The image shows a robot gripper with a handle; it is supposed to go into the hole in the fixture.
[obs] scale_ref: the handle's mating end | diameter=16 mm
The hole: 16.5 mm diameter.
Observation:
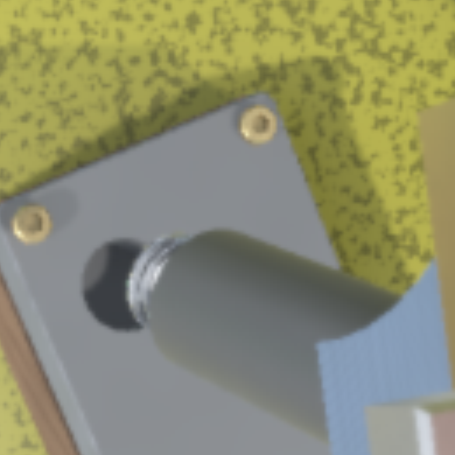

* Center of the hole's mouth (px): [126, 284]
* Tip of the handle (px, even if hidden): [169, 282]
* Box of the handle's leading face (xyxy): [129, 235, 209, 328]
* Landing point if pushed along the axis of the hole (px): [113, 294]
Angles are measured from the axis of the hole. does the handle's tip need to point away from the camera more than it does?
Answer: yes
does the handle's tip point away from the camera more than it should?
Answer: no
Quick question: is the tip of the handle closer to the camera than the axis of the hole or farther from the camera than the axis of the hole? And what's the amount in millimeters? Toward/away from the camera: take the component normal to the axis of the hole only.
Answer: 2.9 mm closer
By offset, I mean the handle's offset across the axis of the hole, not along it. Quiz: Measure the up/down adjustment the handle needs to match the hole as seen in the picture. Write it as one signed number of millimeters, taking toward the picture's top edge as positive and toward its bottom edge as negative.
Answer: +1.1 mm
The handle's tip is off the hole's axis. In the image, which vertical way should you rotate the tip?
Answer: Down
